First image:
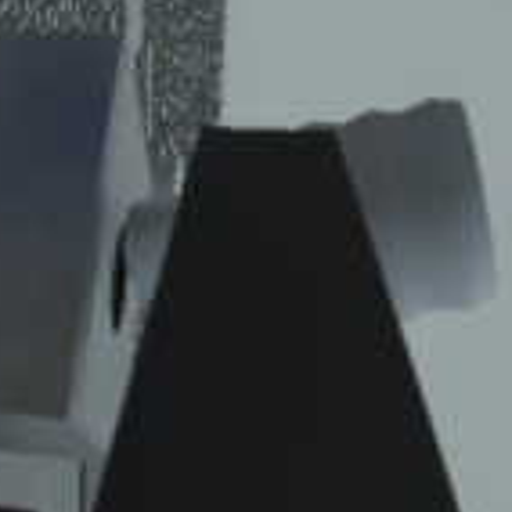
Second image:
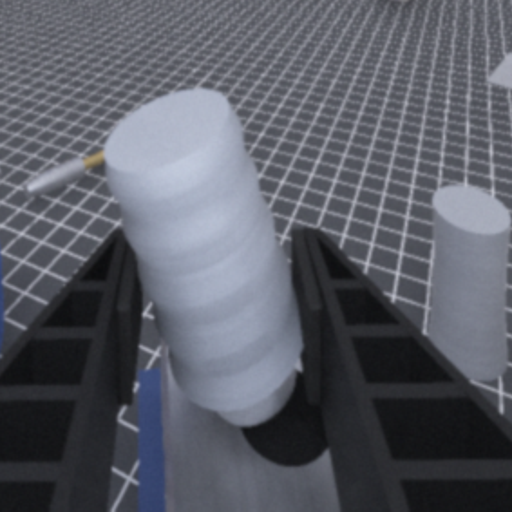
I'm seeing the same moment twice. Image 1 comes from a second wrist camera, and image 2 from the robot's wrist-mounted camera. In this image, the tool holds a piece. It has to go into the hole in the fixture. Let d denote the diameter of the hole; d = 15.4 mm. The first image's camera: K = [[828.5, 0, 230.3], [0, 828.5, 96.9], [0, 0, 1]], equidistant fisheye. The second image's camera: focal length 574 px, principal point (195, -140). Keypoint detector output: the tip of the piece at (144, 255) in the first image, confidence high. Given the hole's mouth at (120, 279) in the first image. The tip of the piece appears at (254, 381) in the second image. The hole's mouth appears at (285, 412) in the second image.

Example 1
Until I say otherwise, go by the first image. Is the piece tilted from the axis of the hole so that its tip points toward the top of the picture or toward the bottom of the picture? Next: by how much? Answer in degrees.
Down, 11.8°

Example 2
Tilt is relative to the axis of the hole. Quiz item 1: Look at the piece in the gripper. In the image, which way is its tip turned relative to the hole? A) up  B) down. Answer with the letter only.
B

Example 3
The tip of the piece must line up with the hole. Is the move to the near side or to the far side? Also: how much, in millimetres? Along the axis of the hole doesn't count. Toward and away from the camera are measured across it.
Far side, 3.5 mm

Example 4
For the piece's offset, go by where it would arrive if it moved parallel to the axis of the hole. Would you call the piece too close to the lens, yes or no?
Yes

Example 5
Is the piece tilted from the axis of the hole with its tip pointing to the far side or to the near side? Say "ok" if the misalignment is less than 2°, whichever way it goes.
Far side

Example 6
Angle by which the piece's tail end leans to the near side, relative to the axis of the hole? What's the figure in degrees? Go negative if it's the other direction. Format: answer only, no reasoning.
14.4
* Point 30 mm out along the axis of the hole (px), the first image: (337, 293)
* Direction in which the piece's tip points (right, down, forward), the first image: [-0.96, 0.20, 0.22]
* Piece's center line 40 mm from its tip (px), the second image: (175, 150)
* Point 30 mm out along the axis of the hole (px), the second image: (284, 237)
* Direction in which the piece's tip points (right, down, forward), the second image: [0.32, 0.95, 0.00]
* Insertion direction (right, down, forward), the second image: [0.02, 1.00, 0.09]
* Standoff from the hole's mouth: 3.5 mm
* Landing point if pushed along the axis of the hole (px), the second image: (254, 401)
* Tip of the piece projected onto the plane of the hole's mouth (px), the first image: (118, 253)

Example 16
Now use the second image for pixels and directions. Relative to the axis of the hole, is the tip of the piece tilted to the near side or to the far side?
Near side

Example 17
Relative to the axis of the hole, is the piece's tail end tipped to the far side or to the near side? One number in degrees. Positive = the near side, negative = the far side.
-2.6
